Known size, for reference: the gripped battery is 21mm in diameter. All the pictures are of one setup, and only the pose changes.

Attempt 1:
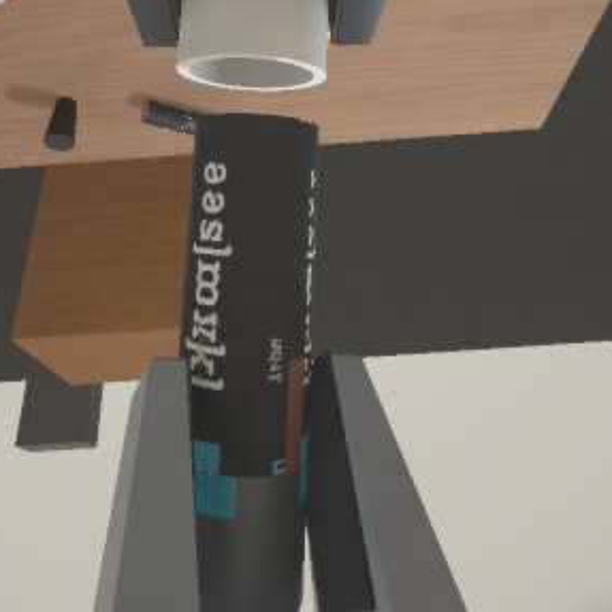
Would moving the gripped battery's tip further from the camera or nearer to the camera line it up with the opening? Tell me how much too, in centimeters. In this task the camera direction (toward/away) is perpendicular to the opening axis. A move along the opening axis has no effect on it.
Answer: 0.59 cm further
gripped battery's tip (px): (257, 122)
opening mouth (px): (251, 74)
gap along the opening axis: 0.98 cm

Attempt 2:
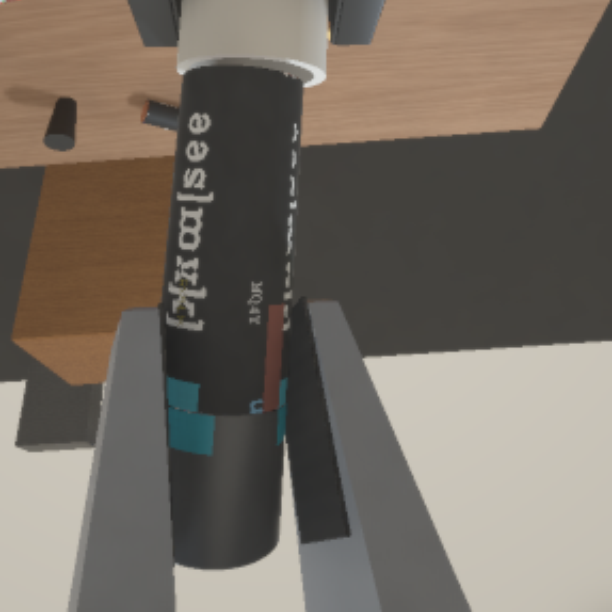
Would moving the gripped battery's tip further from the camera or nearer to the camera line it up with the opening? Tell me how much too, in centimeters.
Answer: 0.53 cm further
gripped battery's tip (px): (243, 79)
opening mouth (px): (251, 74)
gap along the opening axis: 0.22 cm

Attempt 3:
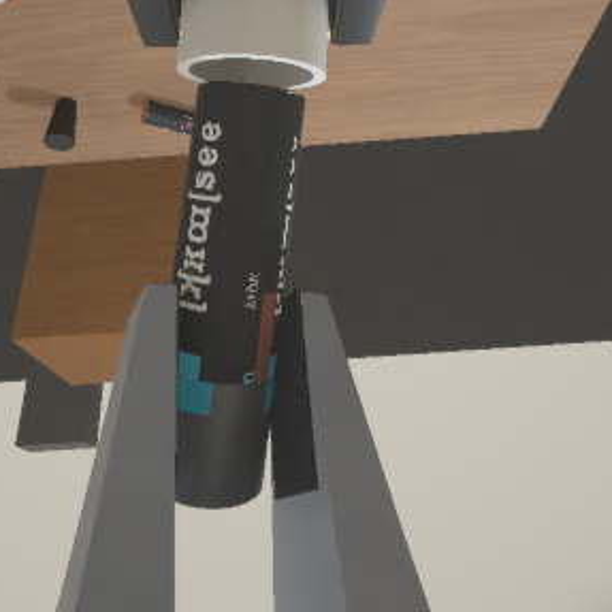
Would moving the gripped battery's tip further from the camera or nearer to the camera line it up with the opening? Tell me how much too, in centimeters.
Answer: 0.70 cm nearer
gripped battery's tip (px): (252, 91)
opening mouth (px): (251, 74)
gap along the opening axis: 0.17 cm

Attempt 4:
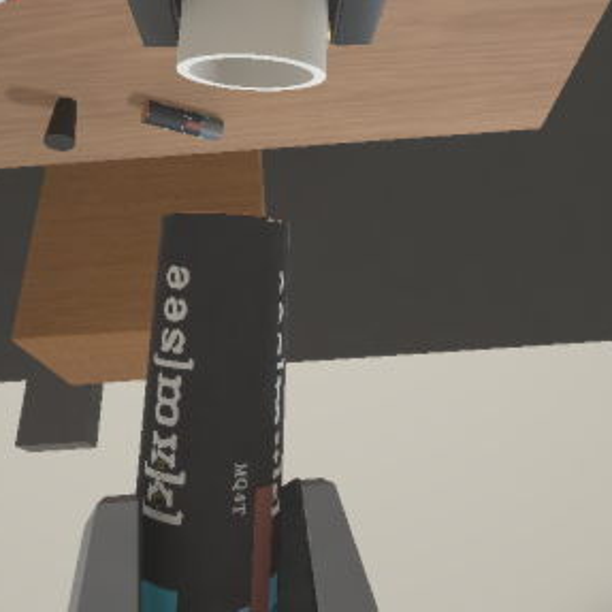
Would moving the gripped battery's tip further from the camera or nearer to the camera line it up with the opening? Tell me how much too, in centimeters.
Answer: 0.64 cm further
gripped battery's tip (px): (226, 219)
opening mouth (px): (251, 74)
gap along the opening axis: 2.61 cm
